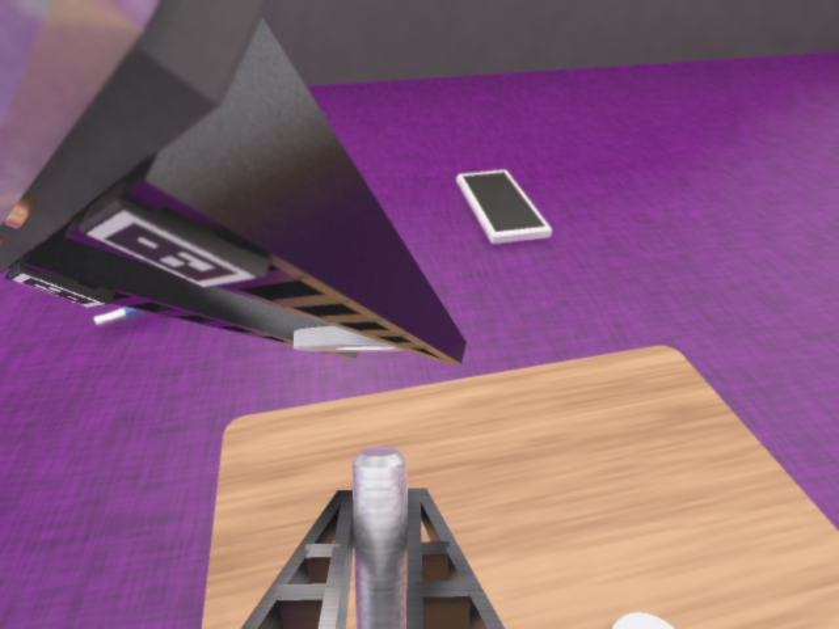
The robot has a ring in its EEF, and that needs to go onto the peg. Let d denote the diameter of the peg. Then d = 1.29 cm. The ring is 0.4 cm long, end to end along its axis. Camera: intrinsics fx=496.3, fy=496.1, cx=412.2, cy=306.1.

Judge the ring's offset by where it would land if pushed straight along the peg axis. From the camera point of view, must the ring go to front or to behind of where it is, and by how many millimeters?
To front, 3.5 mm
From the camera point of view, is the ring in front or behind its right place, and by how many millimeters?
Behind, 3.5 mm
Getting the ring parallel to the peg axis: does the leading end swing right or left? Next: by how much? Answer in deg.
Right, 1 degree
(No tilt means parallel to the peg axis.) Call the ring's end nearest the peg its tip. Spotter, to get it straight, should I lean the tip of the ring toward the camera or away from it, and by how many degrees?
Away from the camera, 6°
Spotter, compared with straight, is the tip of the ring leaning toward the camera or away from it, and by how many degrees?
Toward the camera, 6°
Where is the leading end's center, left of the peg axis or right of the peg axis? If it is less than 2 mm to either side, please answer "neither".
Left
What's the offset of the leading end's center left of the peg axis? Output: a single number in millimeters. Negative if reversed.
2.8
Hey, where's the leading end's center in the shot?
(365, 348)
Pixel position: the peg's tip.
(379, 451)
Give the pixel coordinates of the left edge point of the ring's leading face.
(294, 349)
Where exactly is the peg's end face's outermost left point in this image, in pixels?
(360, 452)
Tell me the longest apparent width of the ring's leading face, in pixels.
141 px
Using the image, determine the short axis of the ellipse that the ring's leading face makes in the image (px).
7 px
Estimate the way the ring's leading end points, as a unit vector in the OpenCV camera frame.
[0.02, 0.99, -0.14]
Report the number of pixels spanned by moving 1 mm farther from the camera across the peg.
1.1
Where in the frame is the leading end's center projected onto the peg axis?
(376, 348)
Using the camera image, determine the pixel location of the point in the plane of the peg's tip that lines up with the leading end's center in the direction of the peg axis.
(367, 448)
